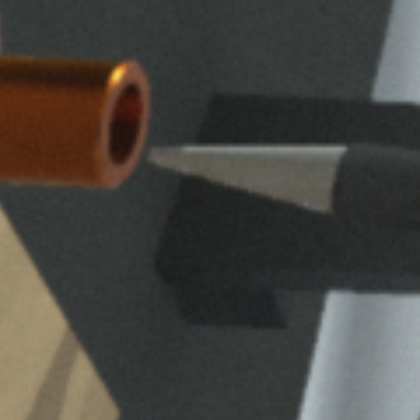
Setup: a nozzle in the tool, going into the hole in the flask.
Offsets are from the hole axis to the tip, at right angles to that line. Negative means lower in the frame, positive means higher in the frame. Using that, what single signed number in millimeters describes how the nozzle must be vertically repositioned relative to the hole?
+3.2 mm

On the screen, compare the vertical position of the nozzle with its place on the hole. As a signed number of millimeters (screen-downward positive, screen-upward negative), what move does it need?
-3.2 mm

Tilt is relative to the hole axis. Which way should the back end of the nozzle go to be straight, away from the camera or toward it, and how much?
Toward the camera, 3 degrees.

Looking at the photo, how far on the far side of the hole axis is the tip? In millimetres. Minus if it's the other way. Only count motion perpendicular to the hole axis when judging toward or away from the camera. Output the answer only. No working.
4.6

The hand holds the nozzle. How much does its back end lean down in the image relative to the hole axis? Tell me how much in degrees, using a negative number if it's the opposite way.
5
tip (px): [150, 154]
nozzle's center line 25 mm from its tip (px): [364, 183]
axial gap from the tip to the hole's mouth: 1.7 mm
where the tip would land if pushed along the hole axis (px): [136, 153]
